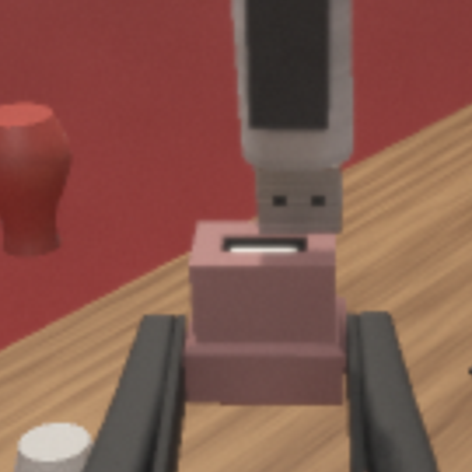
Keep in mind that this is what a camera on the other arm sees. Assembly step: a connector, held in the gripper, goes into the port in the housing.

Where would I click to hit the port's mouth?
(264, 243)

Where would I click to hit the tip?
(300, 226)

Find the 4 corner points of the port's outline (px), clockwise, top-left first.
(223, 235), (307, 235), (306, 251), (220, 251)

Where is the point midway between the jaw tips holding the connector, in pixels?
(292, 90)

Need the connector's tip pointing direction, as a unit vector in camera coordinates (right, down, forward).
[0.05, 0.78, 0.62]

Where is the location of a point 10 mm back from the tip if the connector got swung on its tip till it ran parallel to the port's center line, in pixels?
(299, 162)

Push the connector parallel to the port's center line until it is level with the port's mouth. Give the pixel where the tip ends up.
(300, 244)

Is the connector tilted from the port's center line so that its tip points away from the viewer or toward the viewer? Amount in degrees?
away, 6 degrees

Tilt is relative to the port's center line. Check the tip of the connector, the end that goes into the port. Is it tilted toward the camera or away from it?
Away from it

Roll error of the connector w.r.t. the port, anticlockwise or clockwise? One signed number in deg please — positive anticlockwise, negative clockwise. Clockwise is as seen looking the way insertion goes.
0

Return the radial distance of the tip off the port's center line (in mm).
5.3 mm
